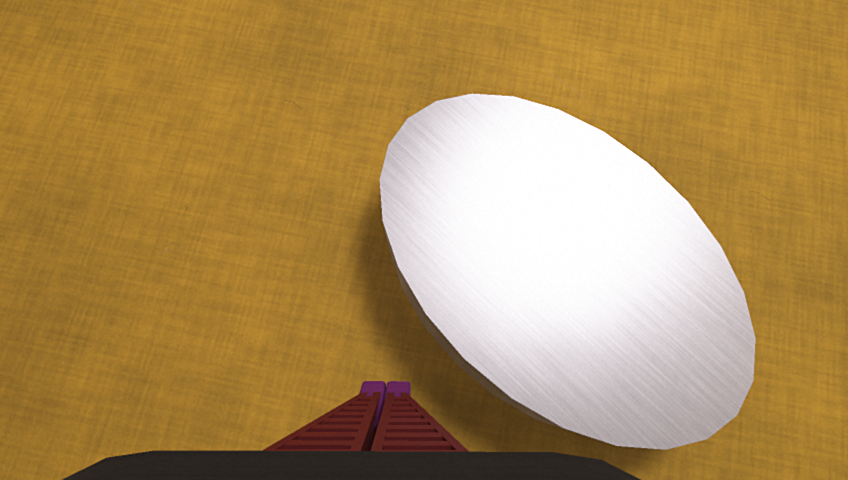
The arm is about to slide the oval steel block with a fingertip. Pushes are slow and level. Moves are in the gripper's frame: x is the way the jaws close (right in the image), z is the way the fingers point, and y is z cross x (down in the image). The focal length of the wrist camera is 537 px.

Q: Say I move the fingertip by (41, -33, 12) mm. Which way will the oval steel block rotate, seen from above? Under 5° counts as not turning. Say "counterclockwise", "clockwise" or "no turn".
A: no turn

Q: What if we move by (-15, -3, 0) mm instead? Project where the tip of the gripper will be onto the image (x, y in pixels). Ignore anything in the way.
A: (336, 399)

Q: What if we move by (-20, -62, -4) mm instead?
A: (315, 208)

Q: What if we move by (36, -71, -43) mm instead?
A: (542, 169)

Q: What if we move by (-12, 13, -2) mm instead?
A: (347, 454)
